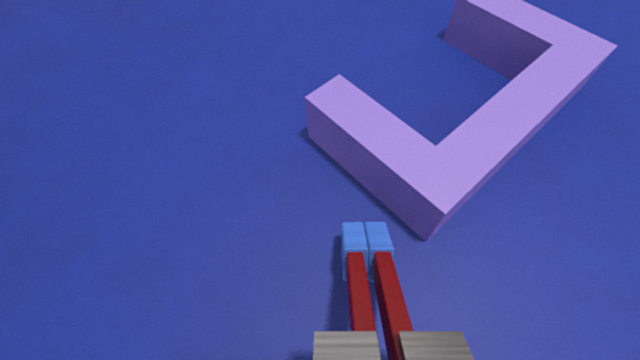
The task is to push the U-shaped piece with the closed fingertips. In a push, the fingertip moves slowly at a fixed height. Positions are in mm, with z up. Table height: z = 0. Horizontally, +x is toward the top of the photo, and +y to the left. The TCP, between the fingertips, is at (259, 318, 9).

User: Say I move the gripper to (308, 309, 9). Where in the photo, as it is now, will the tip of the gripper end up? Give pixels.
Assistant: (375, 147)

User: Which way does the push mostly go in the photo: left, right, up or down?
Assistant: up

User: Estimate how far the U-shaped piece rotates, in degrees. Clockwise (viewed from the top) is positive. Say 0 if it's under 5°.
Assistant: 11
